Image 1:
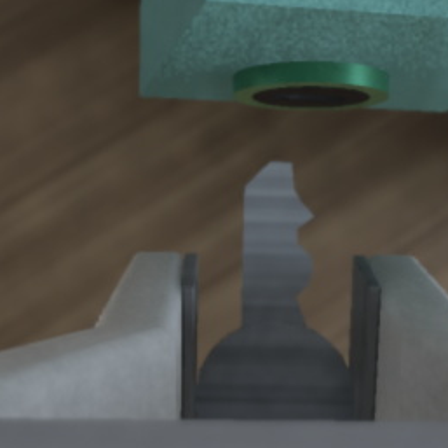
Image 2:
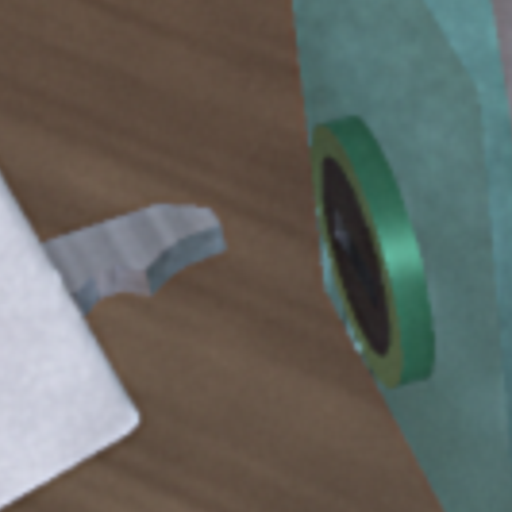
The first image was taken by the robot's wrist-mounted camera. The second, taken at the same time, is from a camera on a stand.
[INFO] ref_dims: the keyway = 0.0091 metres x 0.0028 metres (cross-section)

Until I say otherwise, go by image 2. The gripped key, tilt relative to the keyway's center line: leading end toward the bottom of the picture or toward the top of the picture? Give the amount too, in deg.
up, 3°
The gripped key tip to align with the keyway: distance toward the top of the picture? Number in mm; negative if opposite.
-4.4
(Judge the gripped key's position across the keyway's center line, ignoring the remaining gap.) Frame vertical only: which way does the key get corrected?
Toward the bottom
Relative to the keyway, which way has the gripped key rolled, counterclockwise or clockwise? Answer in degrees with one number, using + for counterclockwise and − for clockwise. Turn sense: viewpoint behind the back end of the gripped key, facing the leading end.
11
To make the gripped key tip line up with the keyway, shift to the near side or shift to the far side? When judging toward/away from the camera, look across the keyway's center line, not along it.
near side
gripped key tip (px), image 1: (280, 162)
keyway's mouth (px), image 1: (310, 97)
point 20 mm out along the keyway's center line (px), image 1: (309, 262)
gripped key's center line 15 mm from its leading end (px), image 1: (277, 289)
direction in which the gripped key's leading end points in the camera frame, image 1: [0.02, -1.00, -0.04]
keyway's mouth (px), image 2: (355, 256)
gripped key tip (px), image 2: (218, 228)
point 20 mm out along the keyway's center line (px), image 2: (77, 335)
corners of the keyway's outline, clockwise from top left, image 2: (332, 202), (375, 279), (378, 311), (336, 233)
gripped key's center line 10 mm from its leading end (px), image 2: (80, 275)
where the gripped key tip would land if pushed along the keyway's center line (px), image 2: (332, 196)
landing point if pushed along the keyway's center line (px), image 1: (281, 92)
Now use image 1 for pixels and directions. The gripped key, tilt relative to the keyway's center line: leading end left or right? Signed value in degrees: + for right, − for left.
1
